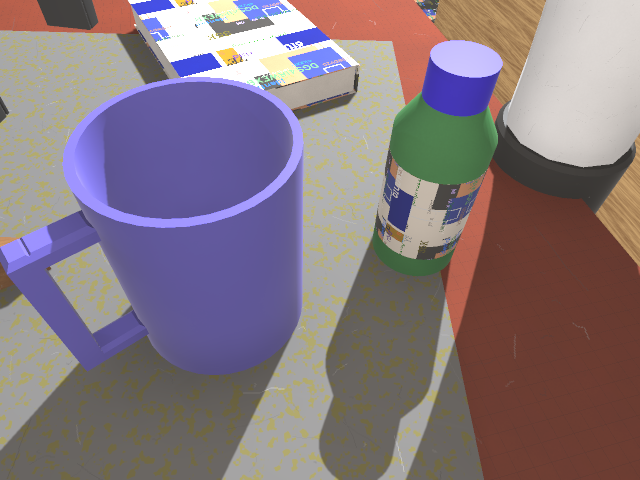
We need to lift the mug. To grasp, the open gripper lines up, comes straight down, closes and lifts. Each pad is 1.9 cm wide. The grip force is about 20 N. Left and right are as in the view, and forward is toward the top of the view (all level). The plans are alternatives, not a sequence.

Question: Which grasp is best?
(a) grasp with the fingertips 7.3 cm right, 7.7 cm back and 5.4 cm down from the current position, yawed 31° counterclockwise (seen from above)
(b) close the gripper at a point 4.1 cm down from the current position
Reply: (a)

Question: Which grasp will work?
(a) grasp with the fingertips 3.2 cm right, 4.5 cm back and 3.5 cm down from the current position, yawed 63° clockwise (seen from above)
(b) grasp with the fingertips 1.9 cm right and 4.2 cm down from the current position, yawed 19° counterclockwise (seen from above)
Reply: (a)

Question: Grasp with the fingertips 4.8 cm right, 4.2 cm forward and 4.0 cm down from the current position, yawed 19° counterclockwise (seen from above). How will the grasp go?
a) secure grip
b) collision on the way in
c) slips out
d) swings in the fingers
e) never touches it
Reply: b

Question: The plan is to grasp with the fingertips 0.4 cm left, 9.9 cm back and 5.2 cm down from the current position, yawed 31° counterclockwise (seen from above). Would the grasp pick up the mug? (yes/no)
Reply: no

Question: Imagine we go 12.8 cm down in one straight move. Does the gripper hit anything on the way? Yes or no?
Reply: Yes

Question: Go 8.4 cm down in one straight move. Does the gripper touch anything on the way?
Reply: No.
